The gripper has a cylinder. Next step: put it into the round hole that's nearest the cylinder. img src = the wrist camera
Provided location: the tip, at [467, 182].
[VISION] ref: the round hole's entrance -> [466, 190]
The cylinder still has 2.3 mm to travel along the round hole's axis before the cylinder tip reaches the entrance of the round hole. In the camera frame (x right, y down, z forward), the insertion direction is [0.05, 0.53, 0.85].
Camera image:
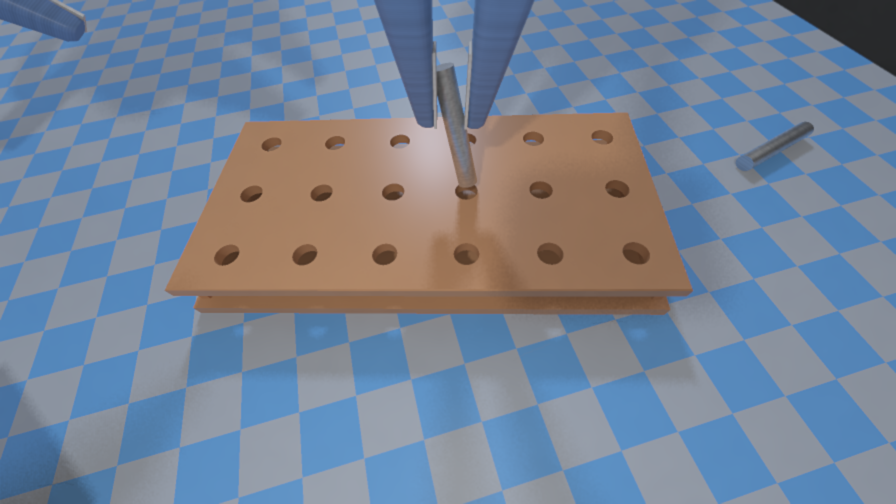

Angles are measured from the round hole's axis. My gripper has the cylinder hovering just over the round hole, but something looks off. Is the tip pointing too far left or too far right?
Too far right.
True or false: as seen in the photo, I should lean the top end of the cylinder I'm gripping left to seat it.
False
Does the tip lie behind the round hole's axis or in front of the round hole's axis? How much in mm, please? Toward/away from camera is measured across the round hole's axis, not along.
2 mm behind
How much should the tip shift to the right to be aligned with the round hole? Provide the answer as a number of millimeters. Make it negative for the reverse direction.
-1
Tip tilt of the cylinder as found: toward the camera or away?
As found, the tip is tilted 16° toward the camera.
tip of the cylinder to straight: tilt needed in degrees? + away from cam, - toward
+16°
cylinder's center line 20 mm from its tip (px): [455, 127]
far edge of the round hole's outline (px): [466, 182]
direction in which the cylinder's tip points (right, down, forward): [0.22, 0.73, 0.64]
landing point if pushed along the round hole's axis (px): [467, 186]
